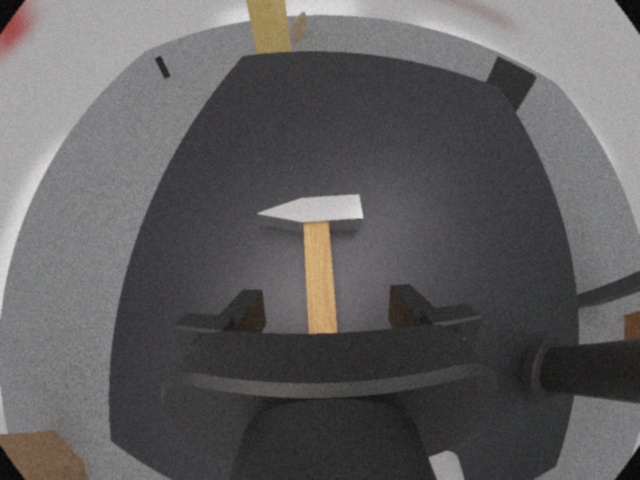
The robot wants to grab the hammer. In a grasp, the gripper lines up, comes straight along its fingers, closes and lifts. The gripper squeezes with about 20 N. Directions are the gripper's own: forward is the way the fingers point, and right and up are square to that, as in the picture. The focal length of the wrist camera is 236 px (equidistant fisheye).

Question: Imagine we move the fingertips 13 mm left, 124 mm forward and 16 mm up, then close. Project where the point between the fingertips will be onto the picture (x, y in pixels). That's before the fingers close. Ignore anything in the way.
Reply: (312, 243)

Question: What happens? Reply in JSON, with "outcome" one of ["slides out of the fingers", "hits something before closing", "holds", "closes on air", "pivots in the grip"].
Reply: {"outcome": "holds"}

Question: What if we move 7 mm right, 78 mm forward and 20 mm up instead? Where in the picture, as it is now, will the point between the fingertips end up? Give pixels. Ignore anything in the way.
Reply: (333, 246)

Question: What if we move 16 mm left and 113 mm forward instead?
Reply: (309, 261)
